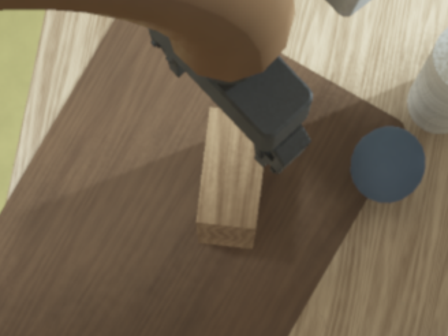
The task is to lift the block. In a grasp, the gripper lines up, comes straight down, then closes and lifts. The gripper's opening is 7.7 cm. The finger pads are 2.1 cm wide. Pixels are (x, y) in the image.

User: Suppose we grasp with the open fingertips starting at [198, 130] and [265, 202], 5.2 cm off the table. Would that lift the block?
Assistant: No.
